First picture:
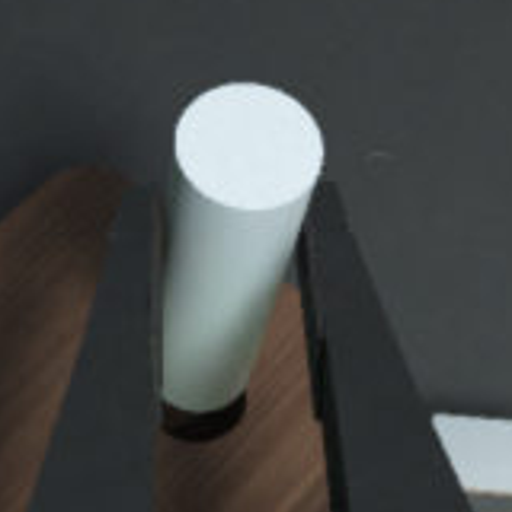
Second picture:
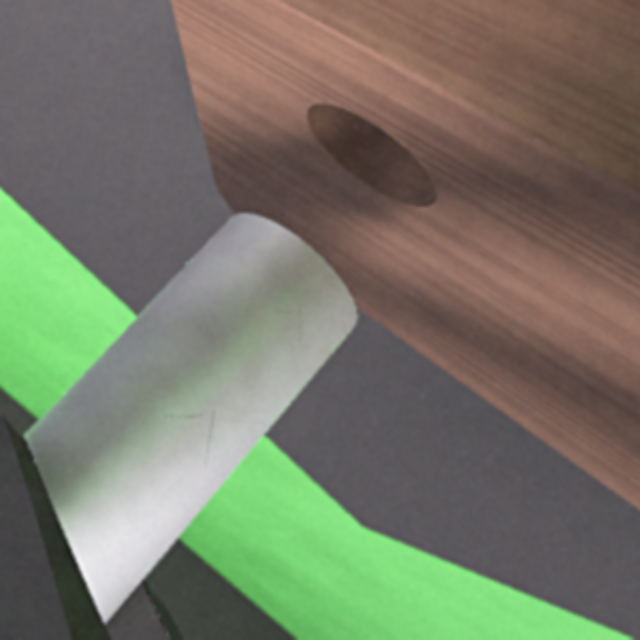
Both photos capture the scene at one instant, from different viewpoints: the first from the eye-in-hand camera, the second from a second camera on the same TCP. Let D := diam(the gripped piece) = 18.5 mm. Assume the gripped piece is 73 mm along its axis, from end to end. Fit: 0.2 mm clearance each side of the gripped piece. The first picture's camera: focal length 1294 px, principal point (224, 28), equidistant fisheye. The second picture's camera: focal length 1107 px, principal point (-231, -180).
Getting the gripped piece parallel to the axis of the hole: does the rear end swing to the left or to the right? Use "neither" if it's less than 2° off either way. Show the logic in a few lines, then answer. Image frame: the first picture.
Leading end at (197, 362)
50 mm back along its center line: (229, 230)
If it were straight, that would be at (189, 193)
The difference has a component of 37.4 px to the right
At about 7.12 px/mm, that's 37.4 / 7.12 = 5.3 mm
Its rear end leans asin(5.3 / 50) = 6° that way, so its leading end points to the left
=> left
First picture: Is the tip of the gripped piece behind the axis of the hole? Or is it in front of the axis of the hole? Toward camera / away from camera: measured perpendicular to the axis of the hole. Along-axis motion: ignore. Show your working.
The first picture: leading end at (197, 362), hole at (197, 398)
The second picture: leading end at (289, 272), hole at (368, 154)
Let g be the gap along the axis, d the offset away from the first picture's camera, and s the offset to the right in the first picture
s ≈ 0.5 mm
In the first picture it looks 6.4 mm out along the axis: 0.46 g + 0.89 d = 6.4
In the second picture it looks 18.7 mm out along the axis: 0.92 g + 0.34 d - 0.2 s = 18.7
Solving: g = 22.0 mm, d = -4.2 mm
=> in front
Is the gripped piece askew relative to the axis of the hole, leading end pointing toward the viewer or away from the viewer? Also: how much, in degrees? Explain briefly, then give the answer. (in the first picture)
Leading end at (197, 362)
50 mm back along its center line: (229, 230)
If it were straight, that would be at (189, 193)
The difference has a component of 35.7 px toward the viewer
At about 5.75 px/mm, that's 35.7 / 5.75 = 6.2 mm
Its rear end leans asin(6.2 / 50) = 7° that way, so its leading end points away from the viewer
=> away, 7°
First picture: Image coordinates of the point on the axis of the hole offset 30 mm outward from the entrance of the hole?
(192, 319)
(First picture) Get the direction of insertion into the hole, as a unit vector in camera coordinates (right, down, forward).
[0.01, 0.69, 0.72]
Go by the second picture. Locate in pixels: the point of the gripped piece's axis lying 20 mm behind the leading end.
(194, 378)
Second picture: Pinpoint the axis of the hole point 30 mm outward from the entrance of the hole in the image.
(235, 312)
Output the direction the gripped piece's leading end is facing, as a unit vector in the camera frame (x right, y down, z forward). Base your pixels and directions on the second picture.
[0.77, -0.51, 0.37]
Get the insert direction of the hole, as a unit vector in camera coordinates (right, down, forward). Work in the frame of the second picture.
[0.74, -0.63, 0.26]
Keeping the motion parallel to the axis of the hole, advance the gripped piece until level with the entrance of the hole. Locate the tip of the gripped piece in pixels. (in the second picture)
(387, 155)
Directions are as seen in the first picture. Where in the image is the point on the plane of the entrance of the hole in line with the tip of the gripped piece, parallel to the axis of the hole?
(200, 417)
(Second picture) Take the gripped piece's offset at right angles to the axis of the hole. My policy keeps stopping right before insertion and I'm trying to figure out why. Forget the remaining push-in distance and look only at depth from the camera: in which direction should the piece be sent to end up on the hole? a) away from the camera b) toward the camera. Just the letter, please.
a
